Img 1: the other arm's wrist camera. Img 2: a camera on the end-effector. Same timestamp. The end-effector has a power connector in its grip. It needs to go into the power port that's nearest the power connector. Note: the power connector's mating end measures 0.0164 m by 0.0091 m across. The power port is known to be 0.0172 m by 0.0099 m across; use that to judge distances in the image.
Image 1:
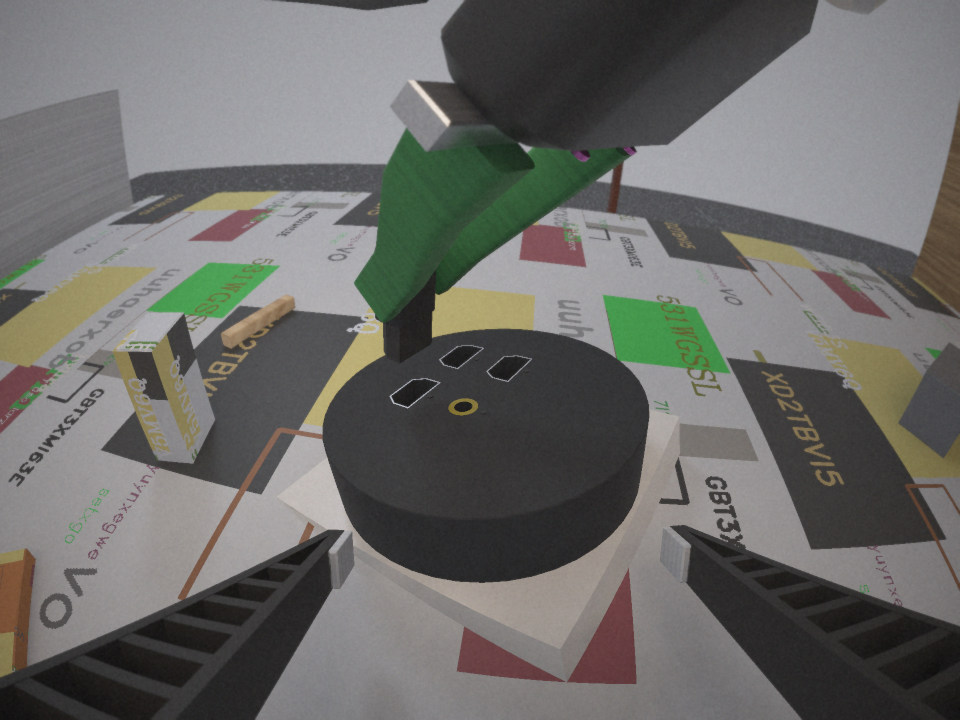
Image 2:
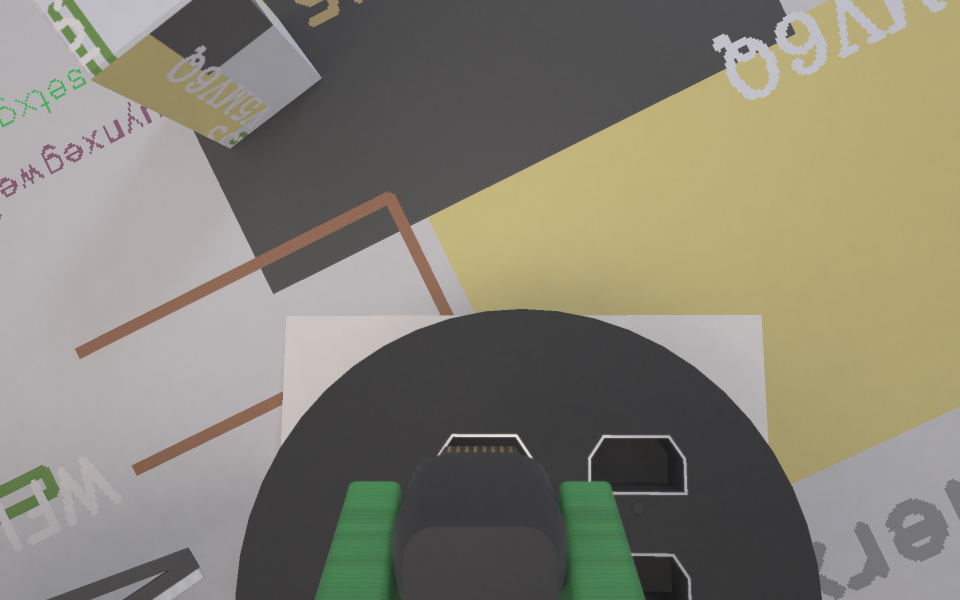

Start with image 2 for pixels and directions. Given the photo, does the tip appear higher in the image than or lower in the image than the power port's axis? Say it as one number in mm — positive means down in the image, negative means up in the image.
0.0
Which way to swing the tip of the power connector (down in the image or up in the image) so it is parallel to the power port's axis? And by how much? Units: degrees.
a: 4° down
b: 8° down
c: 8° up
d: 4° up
b
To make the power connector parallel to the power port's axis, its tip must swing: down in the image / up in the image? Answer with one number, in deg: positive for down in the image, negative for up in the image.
+8
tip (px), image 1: (405, 349)
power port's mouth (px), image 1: (412, 391)
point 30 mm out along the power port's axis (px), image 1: (399, 311)
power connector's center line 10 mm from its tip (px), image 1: (405, 322)
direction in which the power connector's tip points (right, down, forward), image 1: [-0.07, 0.86, 0.51]
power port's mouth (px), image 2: (484, 463)
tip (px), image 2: (480, 473)
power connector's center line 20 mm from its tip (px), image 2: (480, 513)
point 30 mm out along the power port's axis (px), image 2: (475, 485)
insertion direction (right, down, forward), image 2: [0.05, 0.14, 0.99]
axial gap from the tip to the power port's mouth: 16.2 mm
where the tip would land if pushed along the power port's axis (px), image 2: (484, 463)
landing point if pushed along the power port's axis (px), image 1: (412, 391)
